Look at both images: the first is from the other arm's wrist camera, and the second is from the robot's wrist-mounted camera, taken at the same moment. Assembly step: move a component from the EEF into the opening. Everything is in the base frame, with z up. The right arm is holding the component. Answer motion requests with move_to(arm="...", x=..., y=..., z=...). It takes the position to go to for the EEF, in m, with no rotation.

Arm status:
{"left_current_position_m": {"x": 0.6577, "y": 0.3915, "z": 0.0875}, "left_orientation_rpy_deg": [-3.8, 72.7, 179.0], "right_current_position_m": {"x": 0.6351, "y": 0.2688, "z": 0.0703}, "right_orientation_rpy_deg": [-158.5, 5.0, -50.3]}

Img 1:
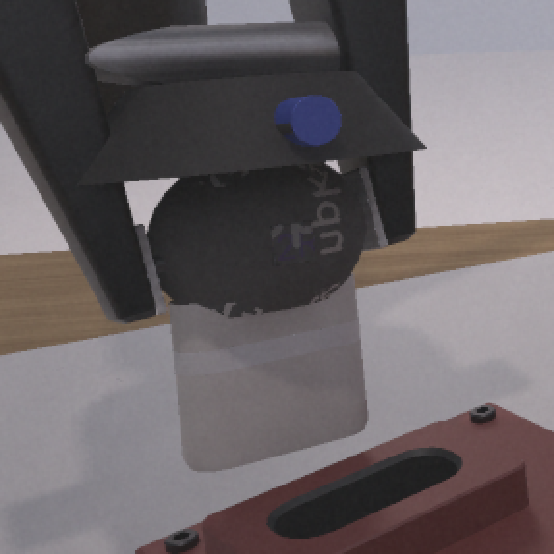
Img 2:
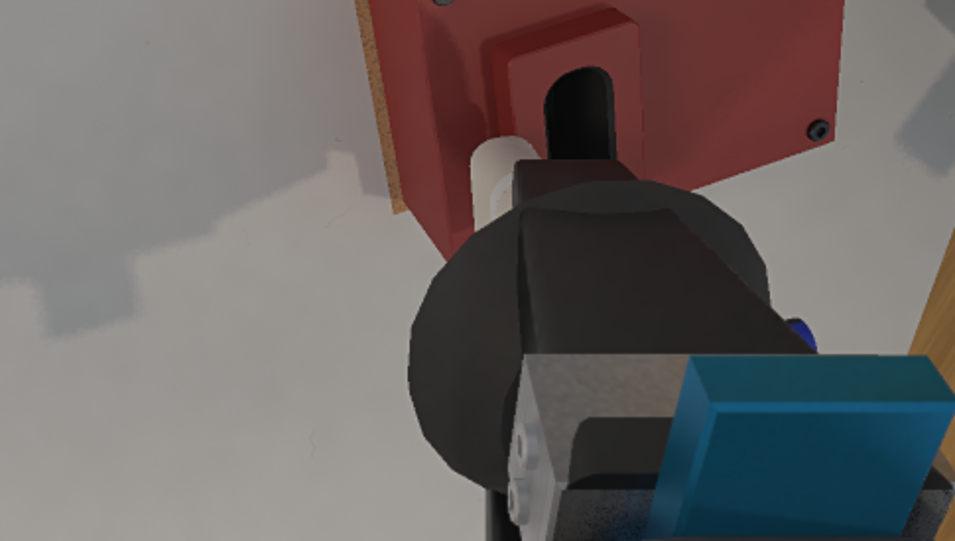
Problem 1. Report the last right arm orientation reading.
[-158.5, 5.0, -50.3]
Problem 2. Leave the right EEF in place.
move_to(arm="right", x=0.6351, y=0.2688, z=0.0703)
